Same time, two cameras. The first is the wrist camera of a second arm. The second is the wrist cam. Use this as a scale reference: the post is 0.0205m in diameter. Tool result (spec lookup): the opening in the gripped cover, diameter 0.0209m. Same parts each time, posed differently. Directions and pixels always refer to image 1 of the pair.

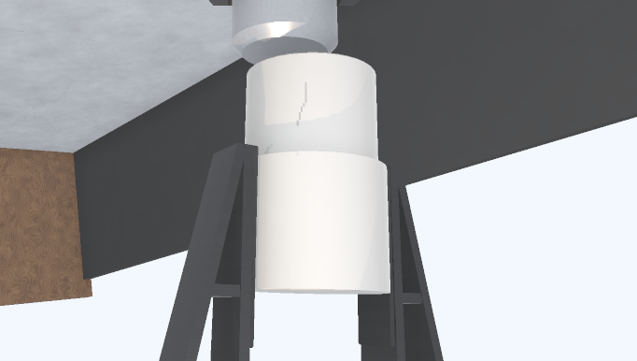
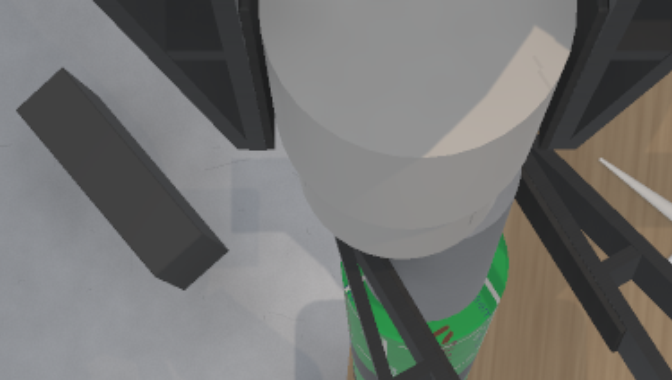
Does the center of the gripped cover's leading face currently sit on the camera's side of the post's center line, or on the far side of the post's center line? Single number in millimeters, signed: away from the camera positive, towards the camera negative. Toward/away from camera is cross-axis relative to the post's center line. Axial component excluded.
1.2
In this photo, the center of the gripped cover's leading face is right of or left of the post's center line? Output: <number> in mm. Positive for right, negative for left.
4.9
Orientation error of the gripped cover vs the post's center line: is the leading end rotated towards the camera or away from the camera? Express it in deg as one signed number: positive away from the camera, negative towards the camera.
1
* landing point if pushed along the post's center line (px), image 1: [310, 55]

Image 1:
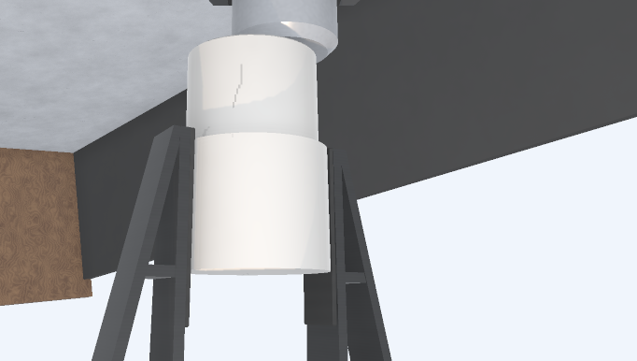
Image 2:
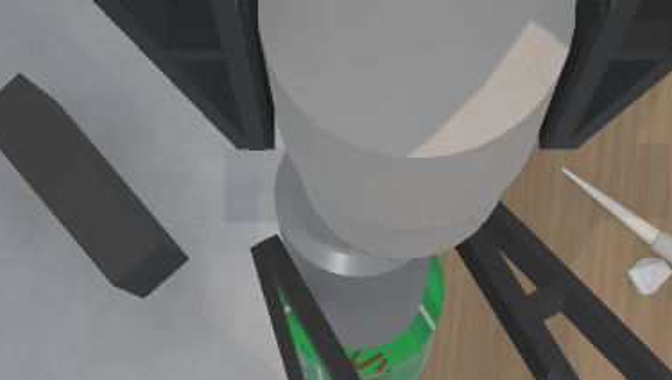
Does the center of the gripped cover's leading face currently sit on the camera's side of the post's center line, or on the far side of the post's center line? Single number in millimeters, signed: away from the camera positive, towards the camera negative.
0.2
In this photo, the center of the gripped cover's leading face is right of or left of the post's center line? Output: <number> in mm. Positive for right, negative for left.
-6.2
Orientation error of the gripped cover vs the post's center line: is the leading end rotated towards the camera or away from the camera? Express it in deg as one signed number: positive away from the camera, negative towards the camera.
0
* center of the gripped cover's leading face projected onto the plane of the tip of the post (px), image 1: [252, 54]

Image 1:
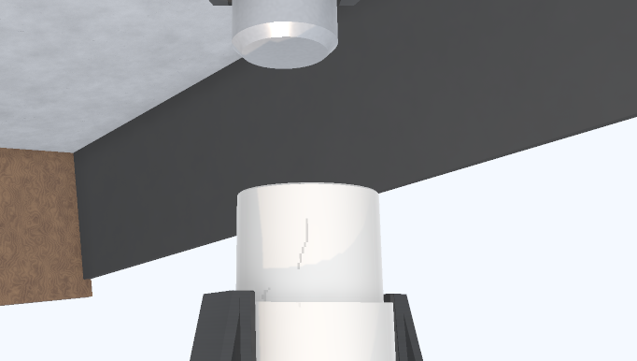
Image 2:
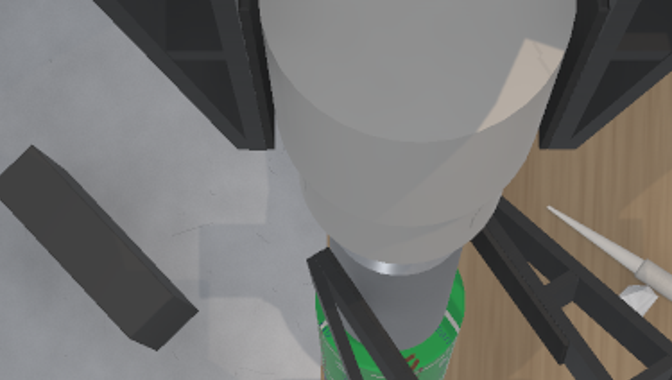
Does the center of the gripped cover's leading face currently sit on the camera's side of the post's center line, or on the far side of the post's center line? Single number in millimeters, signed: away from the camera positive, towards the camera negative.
-4.1
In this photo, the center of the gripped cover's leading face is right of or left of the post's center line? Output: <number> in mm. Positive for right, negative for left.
3.9
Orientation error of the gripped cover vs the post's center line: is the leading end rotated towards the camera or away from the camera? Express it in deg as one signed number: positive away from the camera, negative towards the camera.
0
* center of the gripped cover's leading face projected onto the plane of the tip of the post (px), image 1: [305, 45]

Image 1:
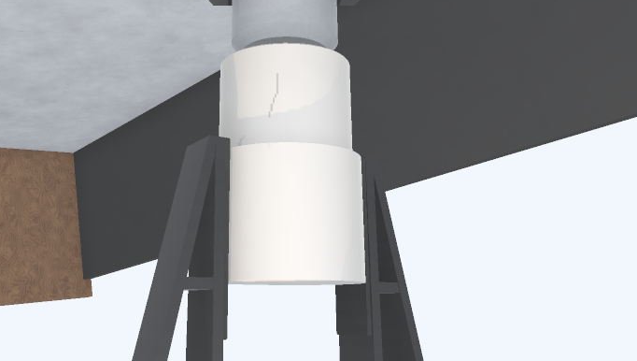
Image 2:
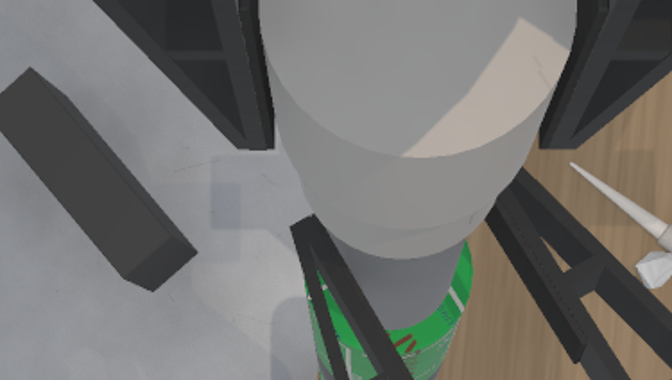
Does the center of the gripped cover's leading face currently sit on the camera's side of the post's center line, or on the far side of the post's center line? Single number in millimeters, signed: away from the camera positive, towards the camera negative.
0.0
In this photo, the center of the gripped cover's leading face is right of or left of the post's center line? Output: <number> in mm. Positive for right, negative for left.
0.0
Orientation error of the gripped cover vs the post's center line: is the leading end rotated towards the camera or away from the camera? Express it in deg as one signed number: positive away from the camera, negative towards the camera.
0
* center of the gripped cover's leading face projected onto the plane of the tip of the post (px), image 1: [284, 53]

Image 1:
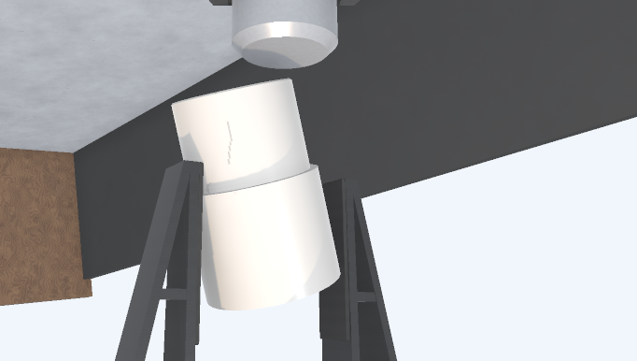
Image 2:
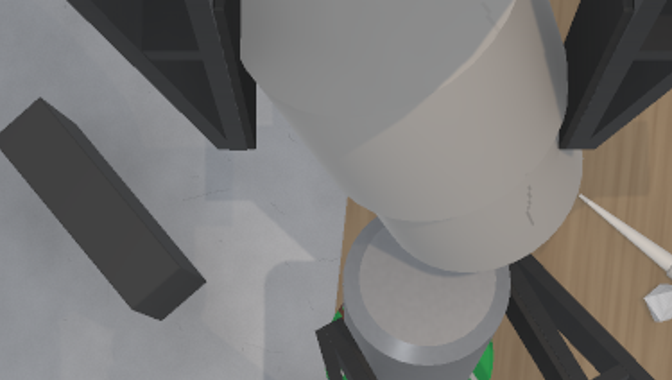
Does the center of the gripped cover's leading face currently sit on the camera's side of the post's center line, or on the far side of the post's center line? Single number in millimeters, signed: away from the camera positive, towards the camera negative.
6.9
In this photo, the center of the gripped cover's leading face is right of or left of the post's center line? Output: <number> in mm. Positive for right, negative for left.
-10.4
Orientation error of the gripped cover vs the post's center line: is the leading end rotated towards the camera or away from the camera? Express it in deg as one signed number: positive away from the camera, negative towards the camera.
-17
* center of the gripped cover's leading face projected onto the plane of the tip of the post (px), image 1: [231, 66]

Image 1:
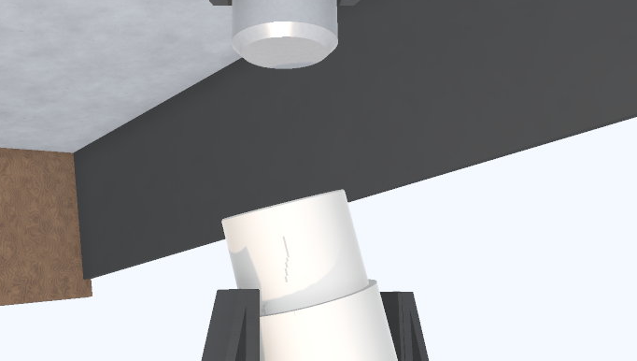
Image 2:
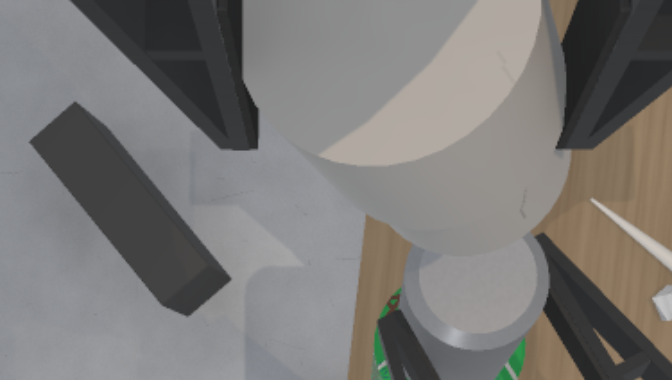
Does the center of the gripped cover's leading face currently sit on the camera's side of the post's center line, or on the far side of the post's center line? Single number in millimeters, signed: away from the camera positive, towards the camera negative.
8.7
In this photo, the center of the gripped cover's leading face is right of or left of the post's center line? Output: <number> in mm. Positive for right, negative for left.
-0.6
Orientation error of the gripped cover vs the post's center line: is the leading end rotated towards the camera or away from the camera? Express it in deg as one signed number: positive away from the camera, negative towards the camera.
-7
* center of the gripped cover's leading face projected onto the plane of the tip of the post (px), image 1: [281, 69]
